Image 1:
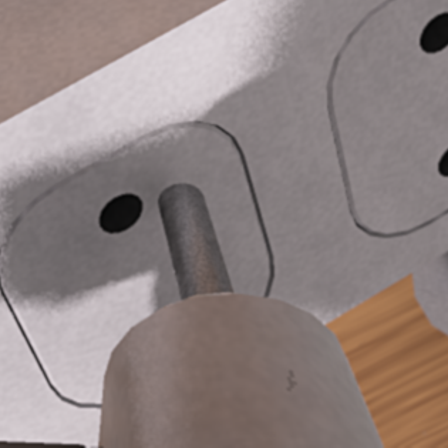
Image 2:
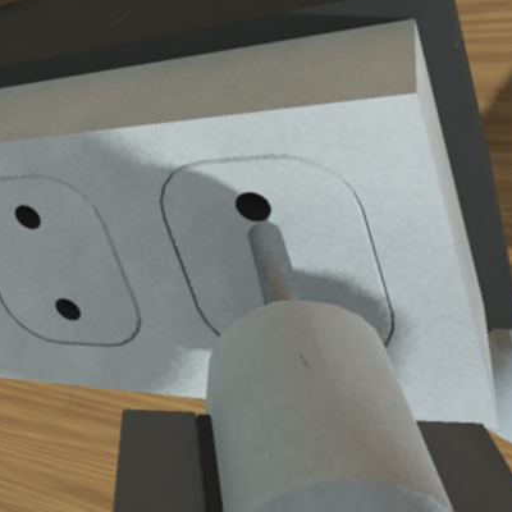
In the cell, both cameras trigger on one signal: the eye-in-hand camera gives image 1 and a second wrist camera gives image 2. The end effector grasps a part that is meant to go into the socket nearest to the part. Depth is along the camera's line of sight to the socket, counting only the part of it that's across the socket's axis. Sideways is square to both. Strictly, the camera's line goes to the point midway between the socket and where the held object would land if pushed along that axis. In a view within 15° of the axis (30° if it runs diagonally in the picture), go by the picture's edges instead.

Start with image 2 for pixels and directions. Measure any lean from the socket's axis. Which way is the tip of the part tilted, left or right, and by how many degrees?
Left, 20 degrees

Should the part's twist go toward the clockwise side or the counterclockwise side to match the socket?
counterclockwise

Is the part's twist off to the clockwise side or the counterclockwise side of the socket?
clockwise

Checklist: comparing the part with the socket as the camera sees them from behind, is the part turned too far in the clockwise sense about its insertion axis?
Yes

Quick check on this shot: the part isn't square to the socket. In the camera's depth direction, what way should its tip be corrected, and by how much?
Toward the camera, 2°

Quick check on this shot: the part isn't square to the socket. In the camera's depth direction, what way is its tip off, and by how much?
Away from the camera, 2°

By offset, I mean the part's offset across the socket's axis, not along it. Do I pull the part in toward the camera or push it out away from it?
Pull it in toward the camera, 2 mm.

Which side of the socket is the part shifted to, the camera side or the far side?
The far side, 2 mm.

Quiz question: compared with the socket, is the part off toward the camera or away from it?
Away from it

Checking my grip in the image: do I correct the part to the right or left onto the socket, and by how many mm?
Right, 1 mm

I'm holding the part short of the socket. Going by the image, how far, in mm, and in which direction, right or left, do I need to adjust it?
1 mm, right
